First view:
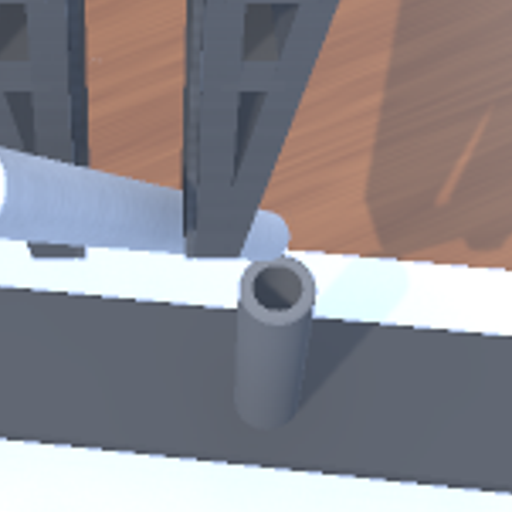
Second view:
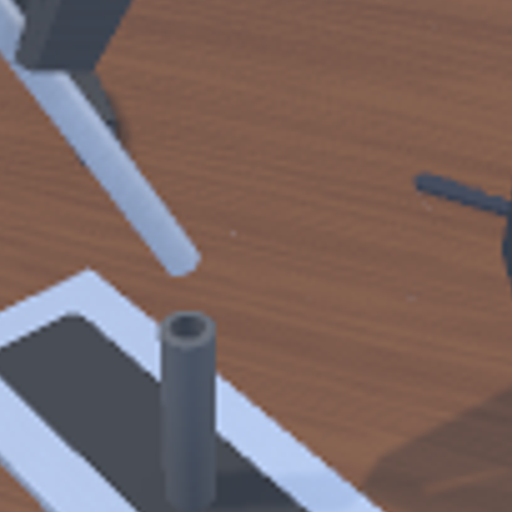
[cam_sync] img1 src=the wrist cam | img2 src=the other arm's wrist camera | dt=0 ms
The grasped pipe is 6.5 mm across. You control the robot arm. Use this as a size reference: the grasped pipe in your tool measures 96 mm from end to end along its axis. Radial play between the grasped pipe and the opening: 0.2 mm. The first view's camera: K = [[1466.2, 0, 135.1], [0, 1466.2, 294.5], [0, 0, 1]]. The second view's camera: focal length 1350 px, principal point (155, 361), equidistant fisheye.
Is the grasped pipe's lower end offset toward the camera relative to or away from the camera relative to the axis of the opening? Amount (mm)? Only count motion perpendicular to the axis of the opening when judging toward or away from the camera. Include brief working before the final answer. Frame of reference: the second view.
The second view: bottom at (183, 262), opening at (187, 327)
The first view: bottom at (264, 236), opening at (277, 288)
Let g be the gap along the axis, d the offset away from the second view's camera, and s the offset to the right in the second view
s ≈ -0.5 mm
In the second view it looks 11.7 mm out along the axis: 0.76 g + 0.65 d = 11.7
In the first view it looks -2.3 mm across the axis (right is positive): -0.8 d + 0.61 s = -2.3
Solving: g = 13.3 mm, d = 2.5 mm
Final answer: 2.5 mm away
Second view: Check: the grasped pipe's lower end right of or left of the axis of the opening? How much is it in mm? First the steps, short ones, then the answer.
Bottom at (183, 262), opening at (187, 327)
Gap along the axis ≈ 13.3 mm
Pushed straight in, it lands at (184, 318)
Its miss has a component of 2.5 px left
Scale that way ≈ 5.38 px/mm
Offset = 2.5 / 5.38 = 0.5 mm
Final answer: 0.5 mm left
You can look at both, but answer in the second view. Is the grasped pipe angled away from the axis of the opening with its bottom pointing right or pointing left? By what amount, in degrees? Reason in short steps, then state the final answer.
Bottom at (183, 262)
50 mm back along its center line: (35, 64)
If it were straight, that would be at (177, 15)
The difference has a component of 143.2 px left
At about 6.29 px/mm, that's 143.2 / 6.29 = 22.8 mm
Its back end leans asin(22.8 / 50) = 27° that way, so its bottom points right
Final answer: 27° right
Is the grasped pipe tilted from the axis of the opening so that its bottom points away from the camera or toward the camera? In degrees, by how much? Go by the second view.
6° away
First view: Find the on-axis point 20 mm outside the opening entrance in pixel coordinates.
(284, 223)
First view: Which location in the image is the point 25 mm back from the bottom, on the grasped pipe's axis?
(217, 228)
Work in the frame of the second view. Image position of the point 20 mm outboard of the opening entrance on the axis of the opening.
(185, 241)
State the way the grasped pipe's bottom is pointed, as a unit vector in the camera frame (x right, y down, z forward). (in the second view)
[0.48, 0.59, 0.65]
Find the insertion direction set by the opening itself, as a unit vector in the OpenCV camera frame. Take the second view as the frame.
[0.03, 0.74, 0.67]
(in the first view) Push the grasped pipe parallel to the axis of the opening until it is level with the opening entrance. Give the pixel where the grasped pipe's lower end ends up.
(261, 278)
